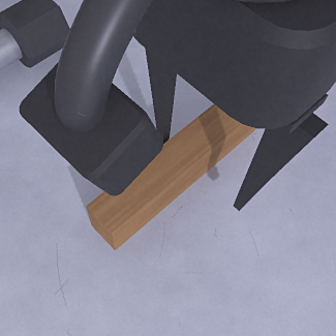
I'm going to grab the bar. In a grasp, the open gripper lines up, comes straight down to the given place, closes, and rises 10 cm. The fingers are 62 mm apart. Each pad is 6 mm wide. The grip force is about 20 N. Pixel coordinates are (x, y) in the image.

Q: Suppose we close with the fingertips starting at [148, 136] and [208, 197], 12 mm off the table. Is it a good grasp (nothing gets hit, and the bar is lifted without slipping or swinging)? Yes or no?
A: Yes
